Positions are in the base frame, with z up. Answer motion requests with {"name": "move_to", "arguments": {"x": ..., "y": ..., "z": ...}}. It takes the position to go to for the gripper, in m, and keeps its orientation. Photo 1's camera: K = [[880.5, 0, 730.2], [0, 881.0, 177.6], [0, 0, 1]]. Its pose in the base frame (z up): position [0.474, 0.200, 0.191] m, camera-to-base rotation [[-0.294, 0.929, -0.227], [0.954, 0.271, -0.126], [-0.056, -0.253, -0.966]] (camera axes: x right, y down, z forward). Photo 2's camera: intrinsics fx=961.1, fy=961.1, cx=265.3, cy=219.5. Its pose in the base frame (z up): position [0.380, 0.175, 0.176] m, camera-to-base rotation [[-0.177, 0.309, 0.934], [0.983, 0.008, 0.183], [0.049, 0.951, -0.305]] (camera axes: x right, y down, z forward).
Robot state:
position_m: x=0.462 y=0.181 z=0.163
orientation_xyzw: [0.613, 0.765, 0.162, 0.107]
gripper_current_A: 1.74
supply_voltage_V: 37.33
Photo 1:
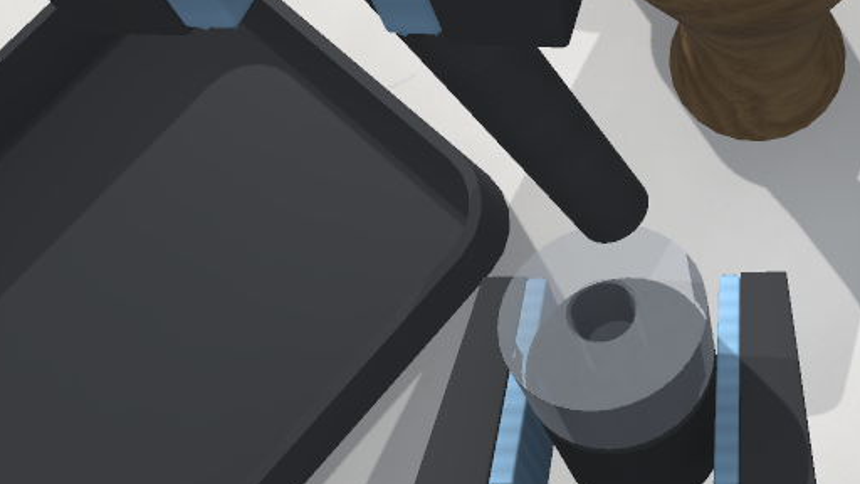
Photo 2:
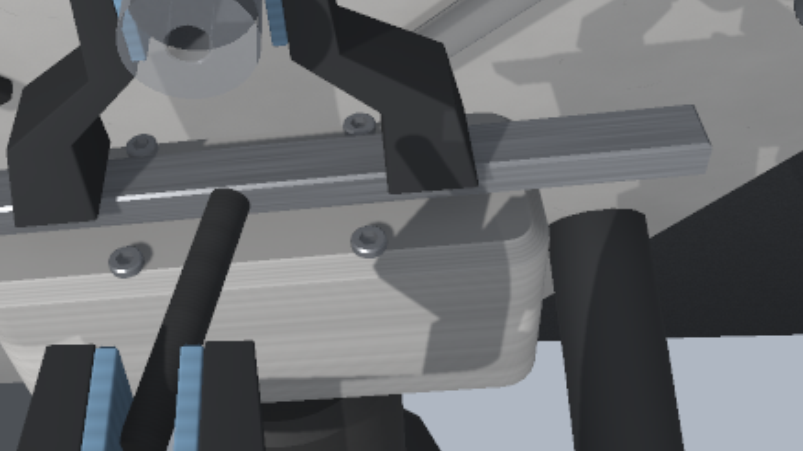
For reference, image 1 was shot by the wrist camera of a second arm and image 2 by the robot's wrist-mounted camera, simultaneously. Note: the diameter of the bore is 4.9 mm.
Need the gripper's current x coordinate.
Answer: 0.462 m

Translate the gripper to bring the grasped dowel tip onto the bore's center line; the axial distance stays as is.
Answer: {"name": "move_to", "arguments": {"x": 0.460, "y": 0.176, "z": 0.161}}
